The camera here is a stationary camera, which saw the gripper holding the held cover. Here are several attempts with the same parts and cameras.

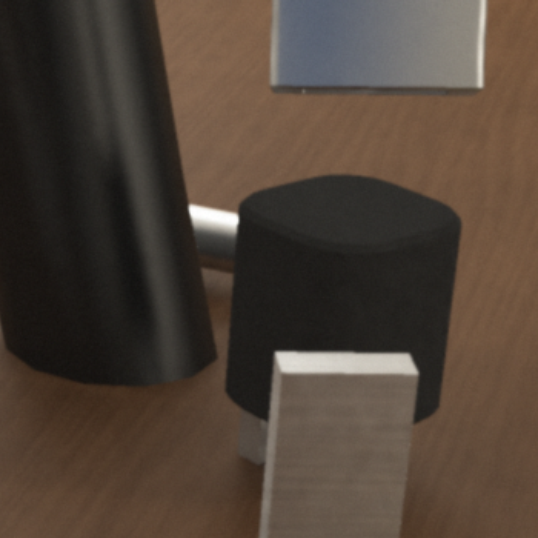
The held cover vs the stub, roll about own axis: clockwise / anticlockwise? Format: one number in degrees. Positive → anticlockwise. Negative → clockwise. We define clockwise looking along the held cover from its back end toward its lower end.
-10

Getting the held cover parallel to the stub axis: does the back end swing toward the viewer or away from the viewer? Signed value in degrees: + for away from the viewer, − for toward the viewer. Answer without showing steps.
-19
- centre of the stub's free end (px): (346, 363)
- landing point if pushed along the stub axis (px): (348, 346)
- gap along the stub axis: 30.0 mm

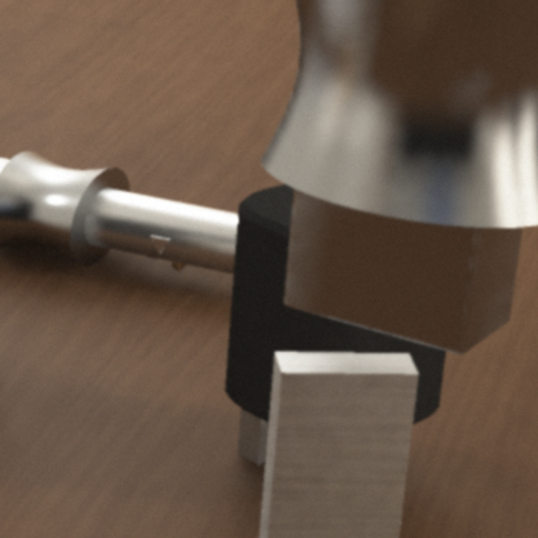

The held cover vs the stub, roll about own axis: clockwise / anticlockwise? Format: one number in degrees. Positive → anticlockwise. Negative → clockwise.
-37

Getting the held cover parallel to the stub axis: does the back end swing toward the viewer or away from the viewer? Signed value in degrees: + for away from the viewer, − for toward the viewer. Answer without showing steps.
0
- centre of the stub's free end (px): (346, 363)
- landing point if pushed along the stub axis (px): (390, 362)
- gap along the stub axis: 6.0 mm

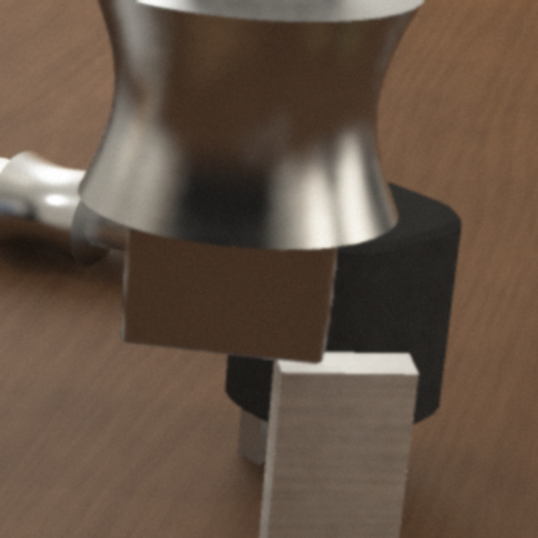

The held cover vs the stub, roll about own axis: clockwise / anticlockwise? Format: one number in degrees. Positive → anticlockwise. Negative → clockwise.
-13

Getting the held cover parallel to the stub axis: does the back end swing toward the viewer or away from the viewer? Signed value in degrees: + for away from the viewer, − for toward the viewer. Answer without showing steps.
4
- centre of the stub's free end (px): (346, 363)
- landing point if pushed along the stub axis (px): (224, 358)
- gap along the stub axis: 3.6 mm

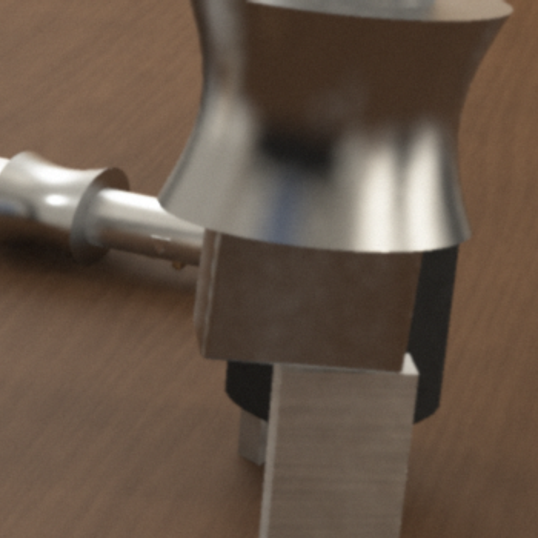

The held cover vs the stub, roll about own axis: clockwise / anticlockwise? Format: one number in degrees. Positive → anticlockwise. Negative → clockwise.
-2

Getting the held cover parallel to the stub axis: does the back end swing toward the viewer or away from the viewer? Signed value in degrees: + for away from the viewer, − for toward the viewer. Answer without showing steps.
-3
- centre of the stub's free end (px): (346, 363)
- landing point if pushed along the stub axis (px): (294, 362)
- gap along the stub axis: 2.0 mm

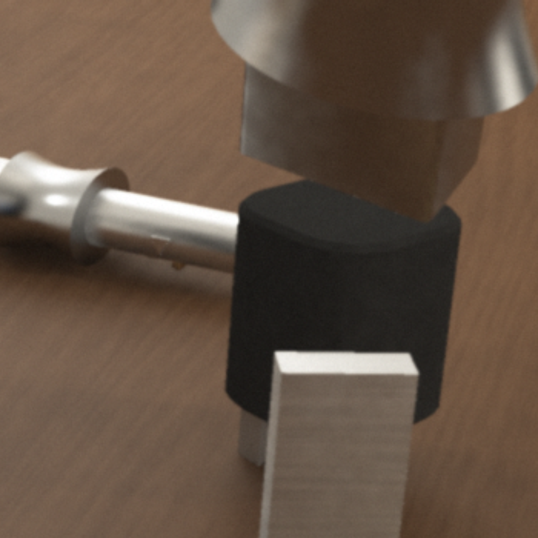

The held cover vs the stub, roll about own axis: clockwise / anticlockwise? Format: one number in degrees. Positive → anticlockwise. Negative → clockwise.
-34

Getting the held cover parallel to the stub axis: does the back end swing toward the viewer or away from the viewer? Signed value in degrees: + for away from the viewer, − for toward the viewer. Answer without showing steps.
21
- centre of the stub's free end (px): (346, 363)
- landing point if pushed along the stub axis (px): (335, 374)
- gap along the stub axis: 25.2 mm

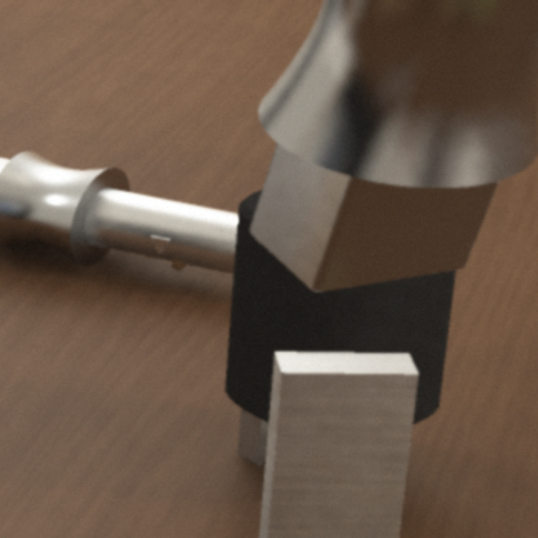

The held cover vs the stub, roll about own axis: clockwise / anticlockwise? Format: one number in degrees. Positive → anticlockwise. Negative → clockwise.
31

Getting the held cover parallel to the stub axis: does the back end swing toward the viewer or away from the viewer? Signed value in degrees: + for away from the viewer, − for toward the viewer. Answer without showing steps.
8
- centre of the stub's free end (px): (346, 363)
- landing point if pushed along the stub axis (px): (346, 362)
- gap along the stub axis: 13.5 mm

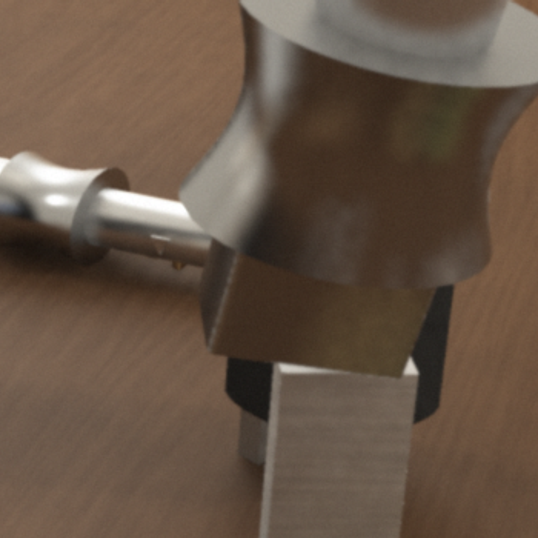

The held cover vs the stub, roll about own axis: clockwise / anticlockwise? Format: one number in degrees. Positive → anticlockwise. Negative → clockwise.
2

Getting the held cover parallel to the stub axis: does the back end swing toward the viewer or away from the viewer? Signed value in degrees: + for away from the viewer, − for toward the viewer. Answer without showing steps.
12
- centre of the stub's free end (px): (346, 363)
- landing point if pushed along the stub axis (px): (295, 362)
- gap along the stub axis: 3.5 mm
